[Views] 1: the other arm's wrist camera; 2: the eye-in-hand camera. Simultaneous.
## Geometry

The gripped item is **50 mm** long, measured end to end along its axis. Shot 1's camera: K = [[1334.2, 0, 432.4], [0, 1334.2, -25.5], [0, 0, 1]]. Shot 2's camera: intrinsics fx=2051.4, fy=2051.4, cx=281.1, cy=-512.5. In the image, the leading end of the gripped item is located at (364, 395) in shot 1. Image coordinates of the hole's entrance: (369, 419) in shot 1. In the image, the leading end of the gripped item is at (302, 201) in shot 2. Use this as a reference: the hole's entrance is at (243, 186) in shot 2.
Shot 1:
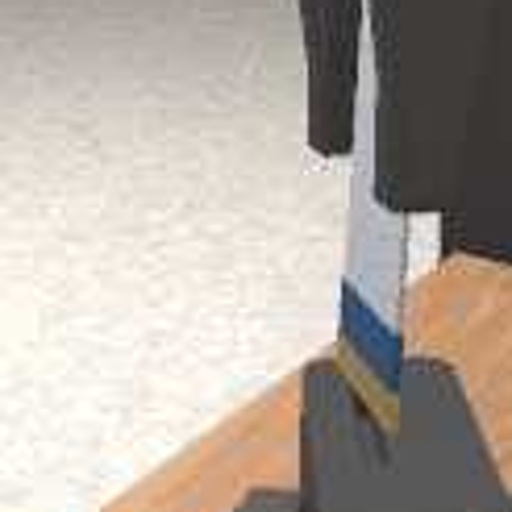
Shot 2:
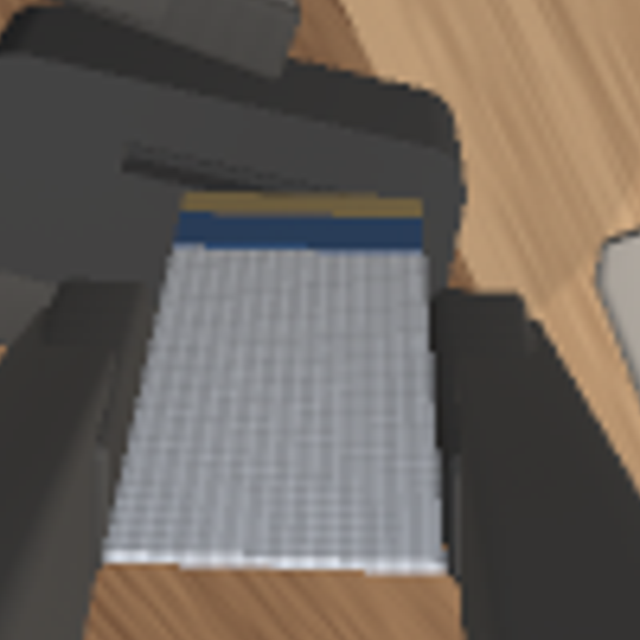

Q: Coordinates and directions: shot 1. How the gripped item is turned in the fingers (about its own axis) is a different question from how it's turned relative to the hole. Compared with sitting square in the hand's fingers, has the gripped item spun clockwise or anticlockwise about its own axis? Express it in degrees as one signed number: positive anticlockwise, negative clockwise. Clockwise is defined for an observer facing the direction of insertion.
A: 0

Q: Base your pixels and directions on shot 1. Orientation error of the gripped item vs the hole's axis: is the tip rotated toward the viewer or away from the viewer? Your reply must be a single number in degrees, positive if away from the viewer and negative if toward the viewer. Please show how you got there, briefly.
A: If it were straight, the gripped item would be seen about 68° from end-on
It's seen about 68° from end-on
Its tail end leans 68 - 68 = 0°
Final answer: 0

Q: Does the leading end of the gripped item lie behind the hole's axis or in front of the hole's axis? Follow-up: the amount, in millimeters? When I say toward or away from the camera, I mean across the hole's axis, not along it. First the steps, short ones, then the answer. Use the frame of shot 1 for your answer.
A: Shot 1: tip at (364, 395), hole at (369, 419)
Shot 2: tip at (302, 201), hole at (243, 186)
Let g be the gap along the axis, d the offset away from shot 1's camera, and s the offset to the right in shot 1
s ≈ -0.6 mm
In shot 1 it looks 2.4 mm out along the axis: 0.92 g + 0.39 d = 2.4
In shot 2 it looks 4.8 mm across the axis (right is positive): 0.99 d - 0.17 s = 4.8
Solving: g = 0.6 mm, d = 4.7 mm
Final answer: Behind, 4.7 mm

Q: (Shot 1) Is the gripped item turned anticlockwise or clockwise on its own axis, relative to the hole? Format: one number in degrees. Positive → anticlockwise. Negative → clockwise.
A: +12
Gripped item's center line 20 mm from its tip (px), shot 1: (377, 211)
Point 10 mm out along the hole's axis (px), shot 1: (372, 325)
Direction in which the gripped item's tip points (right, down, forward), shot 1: [-0.07, 0.99, 0.07]
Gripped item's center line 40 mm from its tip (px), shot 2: (281, 467)
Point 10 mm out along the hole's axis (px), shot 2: (236, 233)
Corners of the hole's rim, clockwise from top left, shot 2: (125, 145), (367, 201), (361, 227), (120, 172)
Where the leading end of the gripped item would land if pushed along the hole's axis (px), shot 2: (302, 199)
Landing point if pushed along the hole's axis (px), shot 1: (364, 401)

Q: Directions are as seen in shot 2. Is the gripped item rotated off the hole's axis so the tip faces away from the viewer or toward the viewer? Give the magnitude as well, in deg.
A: Toward, 3 degrees

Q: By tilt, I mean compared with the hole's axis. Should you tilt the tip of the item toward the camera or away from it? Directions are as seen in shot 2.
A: away
